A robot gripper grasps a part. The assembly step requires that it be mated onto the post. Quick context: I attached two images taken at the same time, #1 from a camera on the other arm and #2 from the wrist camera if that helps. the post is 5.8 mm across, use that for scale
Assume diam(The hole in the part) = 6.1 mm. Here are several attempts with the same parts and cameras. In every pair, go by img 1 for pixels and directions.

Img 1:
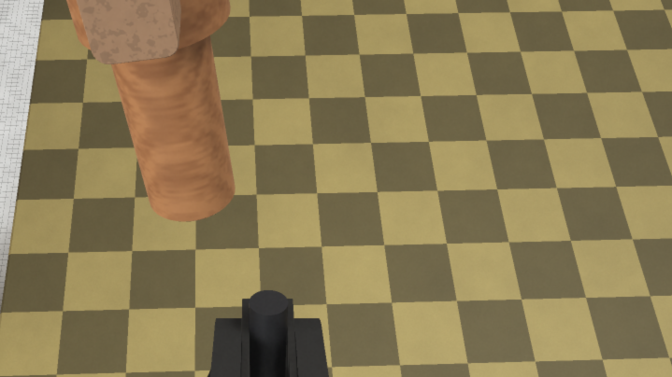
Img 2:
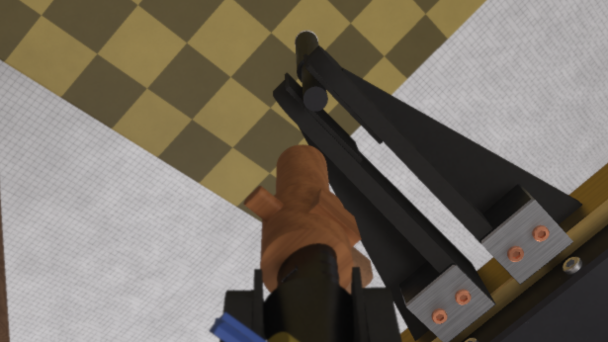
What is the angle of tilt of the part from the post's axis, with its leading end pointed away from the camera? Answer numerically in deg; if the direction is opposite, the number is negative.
+7

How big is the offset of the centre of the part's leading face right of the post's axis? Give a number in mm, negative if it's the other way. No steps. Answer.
-9.9

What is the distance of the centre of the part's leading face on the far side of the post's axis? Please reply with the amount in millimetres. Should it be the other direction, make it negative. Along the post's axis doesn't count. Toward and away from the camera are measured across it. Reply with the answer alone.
-4.4

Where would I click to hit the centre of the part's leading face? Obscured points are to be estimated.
x=192, y=194

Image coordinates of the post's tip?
x=268, y=302

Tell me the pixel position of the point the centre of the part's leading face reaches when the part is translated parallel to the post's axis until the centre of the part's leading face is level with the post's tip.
x=200, y=324

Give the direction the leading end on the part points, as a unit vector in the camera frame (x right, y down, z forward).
[0.11, 0.71, 0.70]

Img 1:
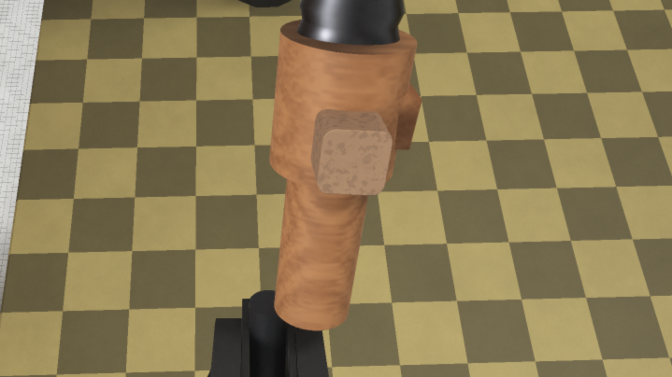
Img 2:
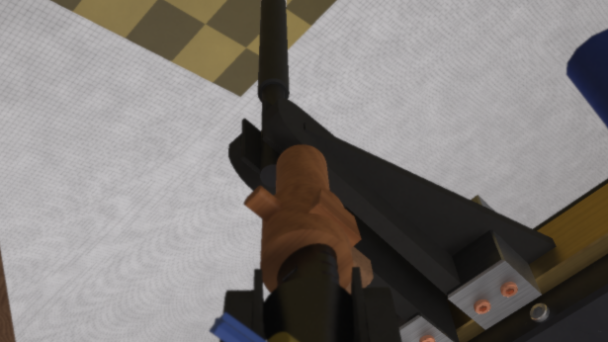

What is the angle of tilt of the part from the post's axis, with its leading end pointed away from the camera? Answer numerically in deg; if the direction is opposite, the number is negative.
-5

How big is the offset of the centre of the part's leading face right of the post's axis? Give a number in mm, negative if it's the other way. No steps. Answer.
+6.2

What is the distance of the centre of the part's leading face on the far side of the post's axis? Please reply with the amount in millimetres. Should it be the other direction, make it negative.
-1.9

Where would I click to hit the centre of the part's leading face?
x=310, y=309

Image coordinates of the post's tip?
x=268, y=302

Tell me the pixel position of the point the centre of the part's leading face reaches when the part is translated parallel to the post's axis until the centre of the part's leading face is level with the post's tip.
x=310, y=312

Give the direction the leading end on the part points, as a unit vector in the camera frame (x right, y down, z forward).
[-0.07, 0.84, 0.54]

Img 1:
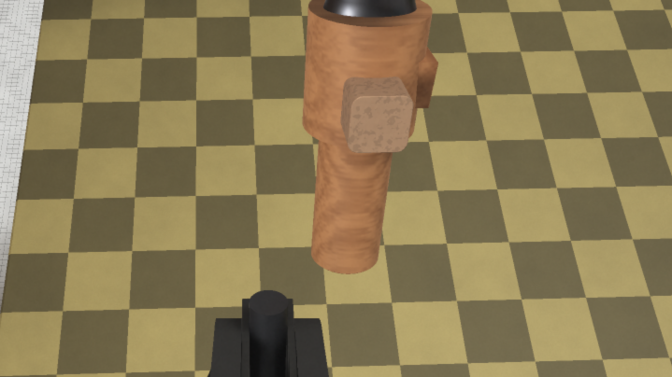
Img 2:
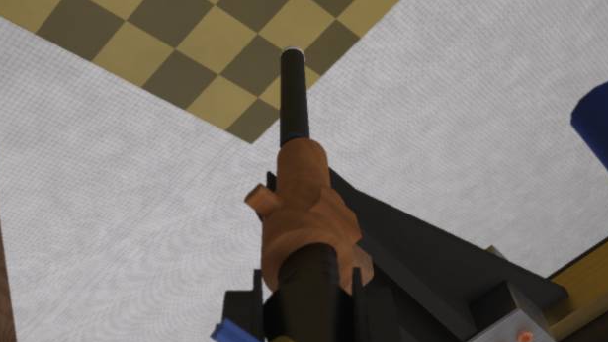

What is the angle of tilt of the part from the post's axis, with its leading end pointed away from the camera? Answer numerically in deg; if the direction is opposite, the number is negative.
-1

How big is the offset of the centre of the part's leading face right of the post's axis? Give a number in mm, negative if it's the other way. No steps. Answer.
+11.2

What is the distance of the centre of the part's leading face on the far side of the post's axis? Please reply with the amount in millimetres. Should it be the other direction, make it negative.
+12.7

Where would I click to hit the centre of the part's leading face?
x=344, y=255

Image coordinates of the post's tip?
x=268, y=302

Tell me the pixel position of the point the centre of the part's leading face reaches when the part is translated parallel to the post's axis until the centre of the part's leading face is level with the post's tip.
x=344, y=256

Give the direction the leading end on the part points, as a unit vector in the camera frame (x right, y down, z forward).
[-0.01, 0.80, 0.60]

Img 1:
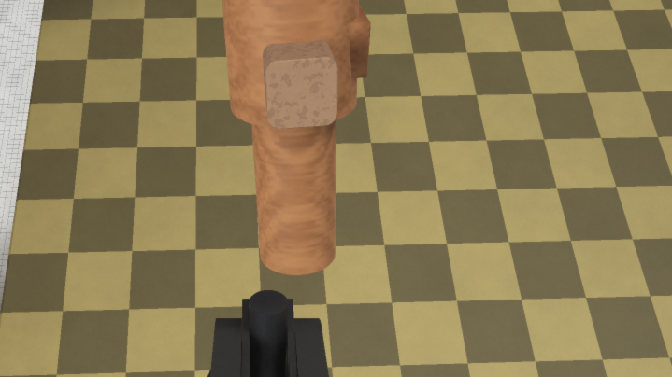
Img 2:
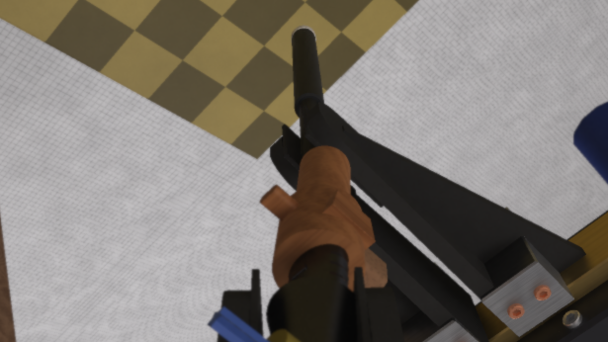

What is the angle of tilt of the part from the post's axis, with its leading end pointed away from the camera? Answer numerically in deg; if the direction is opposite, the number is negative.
-3

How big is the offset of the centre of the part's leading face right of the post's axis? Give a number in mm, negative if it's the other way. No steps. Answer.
+4.0

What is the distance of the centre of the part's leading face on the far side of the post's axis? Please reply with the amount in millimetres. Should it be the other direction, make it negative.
+1.9

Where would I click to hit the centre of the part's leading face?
x=297, y=255

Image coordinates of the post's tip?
x=268, y=302

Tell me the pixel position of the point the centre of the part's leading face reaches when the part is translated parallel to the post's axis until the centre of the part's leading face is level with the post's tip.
x=295, y=294

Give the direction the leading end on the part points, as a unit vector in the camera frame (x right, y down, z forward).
[0.06, 0.82, 0.56]

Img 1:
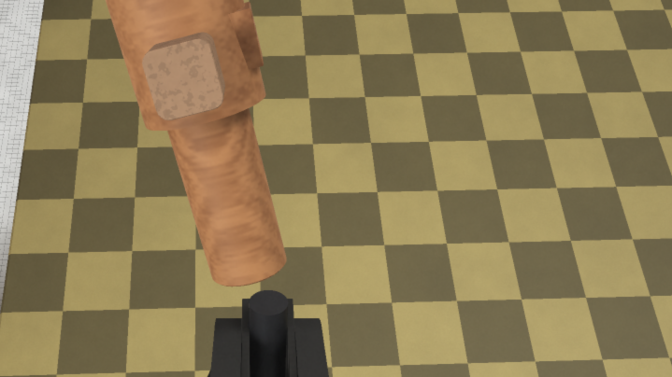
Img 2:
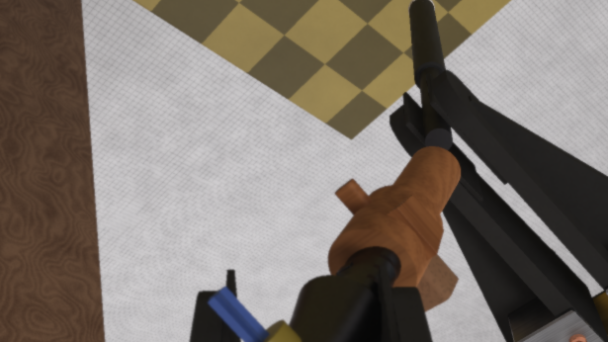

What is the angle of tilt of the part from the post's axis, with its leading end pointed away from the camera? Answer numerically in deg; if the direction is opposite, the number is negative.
-12

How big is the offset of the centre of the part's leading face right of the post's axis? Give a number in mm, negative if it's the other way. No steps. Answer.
-2.7

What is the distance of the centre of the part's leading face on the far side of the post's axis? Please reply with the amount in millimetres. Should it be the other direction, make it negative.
-1.6

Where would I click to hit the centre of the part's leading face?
x=249, y=268

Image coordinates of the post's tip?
x=268, y=302

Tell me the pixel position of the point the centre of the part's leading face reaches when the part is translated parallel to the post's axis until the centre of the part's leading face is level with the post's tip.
x=249, y=309

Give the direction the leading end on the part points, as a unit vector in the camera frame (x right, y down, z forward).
[0.24, 0.88, 0.41]

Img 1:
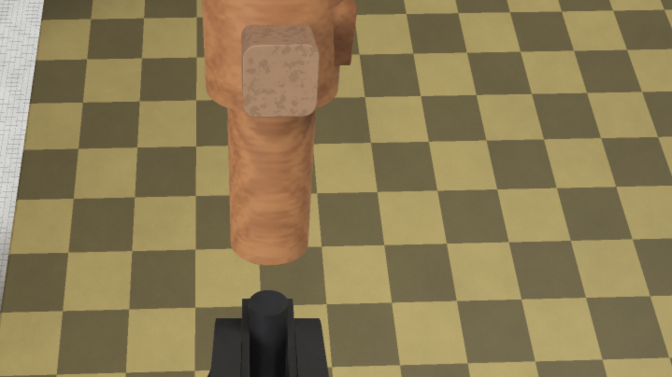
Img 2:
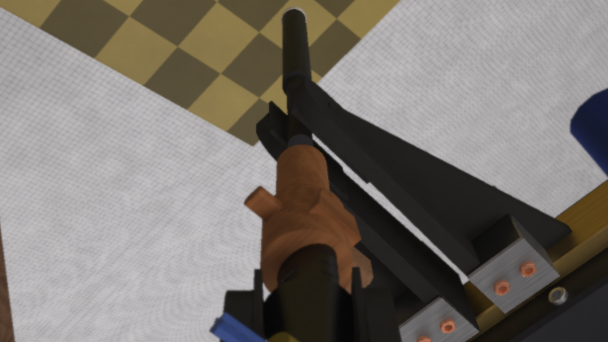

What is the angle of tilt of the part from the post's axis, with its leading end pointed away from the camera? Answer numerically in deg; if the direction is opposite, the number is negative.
0

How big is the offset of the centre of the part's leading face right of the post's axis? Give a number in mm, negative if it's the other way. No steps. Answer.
0.0

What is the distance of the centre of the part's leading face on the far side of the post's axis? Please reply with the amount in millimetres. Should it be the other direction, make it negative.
0.0

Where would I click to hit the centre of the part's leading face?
x=269, y=243

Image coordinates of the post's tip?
x=268, y=302

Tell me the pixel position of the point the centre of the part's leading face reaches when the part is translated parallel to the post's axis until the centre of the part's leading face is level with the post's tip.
x=268, y=302

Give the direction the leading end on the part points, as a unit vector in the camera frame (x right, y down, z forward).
[0.00, 0.80, 0.61]
